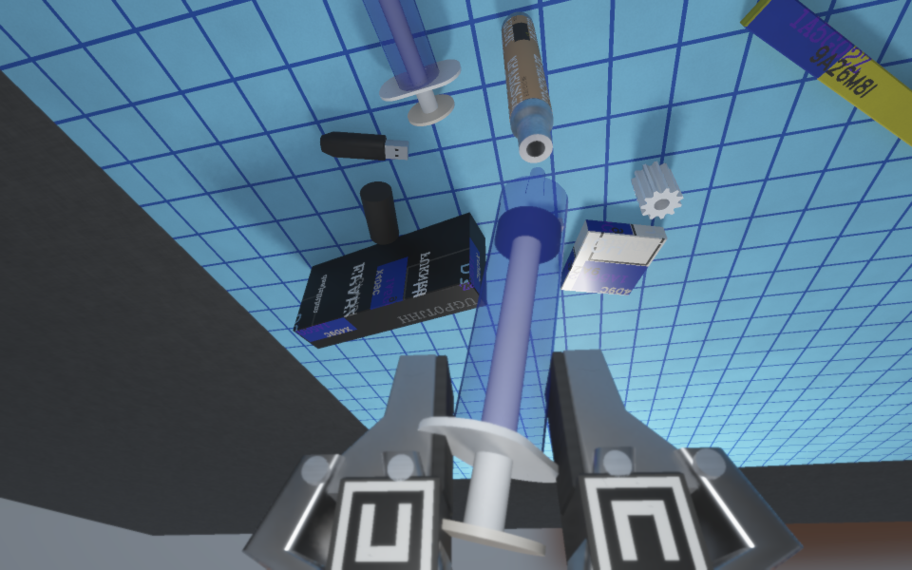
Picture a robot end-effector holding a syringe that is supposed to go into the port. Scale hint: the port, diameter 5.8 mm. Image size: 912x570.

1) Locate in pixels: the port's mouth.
(535, 149)
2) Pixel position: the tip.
(537, 172)
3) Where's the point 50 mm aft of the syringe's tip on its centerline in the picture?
(515, 316)
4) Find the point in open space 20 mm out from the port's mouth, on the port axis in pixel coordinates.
(542, 190)
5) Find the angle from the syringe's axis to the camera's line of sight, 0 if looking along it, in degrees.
43°
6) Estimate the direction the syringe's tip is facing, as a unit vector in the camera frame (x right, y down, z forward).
[0.20, -0.83, 0.52]
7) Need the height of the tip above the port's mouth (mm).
9.0 mm
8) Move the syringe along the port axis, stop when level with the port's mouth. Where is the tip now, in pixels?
(535, 154)
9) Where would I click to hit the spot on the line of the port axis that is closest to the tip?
(538, 166)
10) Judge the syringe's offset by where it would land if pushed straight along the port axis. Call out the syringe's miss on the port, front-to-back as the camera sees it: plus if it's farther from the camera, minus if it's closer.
+2.0 mm
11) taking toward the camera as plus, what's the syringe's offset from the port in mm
-2.0 mm
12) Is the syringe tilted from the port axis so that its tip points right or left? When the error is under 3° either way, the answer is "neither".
Right
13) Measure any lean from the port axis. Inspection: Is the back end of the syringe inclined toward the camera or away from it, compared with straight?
The back end is inclined 4° away from the camera.
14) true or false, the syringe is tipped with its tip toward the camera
true
